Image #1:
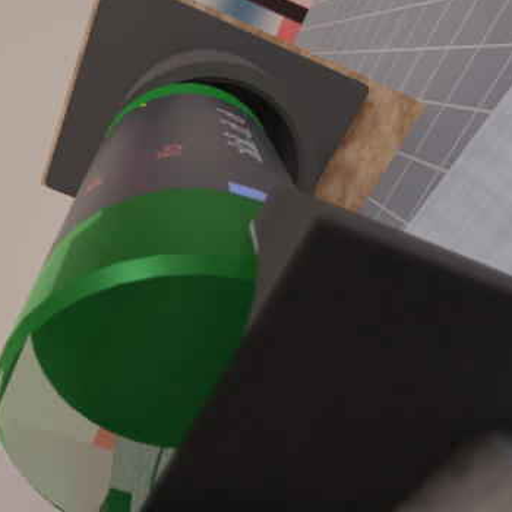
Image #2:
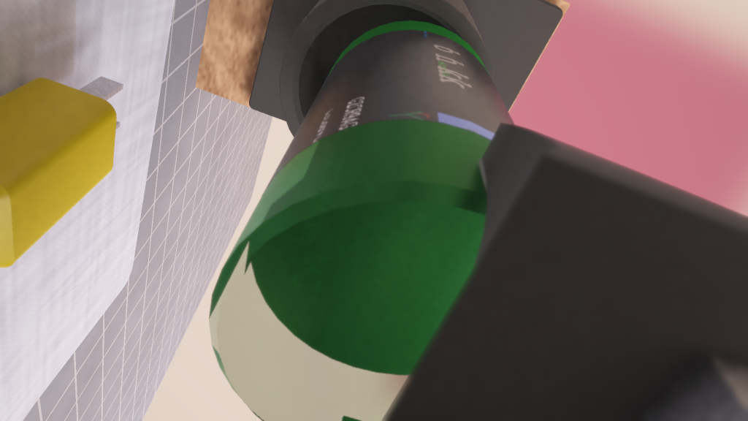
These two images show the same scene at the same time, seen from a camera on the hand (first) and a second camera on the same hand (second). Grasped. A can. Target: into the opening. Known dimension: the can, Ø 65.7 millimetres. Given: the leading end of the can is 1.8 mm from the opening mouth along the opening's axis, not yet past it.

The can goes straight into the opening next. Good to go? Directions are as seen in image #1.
Not yet. Tilt the can's back end 3° closer to the camera, pivoting on its leading end. Move the can 8.4 mm right and 3.8 mm farther from the camera. Then slide it straight in.
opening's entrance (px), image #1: (206, 178)
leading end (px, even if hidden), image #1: (184, 172)
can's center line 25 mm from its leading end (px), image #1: (184, 197)
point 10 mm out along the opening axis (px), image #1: (208, 186)
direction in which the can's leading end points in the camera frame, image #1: [0.06, -0.51, 0.86]
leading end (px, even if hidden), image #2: (407, 108)
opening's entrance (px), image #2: (385, 99)
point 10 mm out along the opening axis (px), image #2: (384, 109)
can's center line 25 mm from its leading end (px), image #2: (407, 131)
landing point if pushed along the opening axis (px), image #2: (407, 106)
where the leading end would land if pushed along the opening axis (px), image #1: (184, 171)
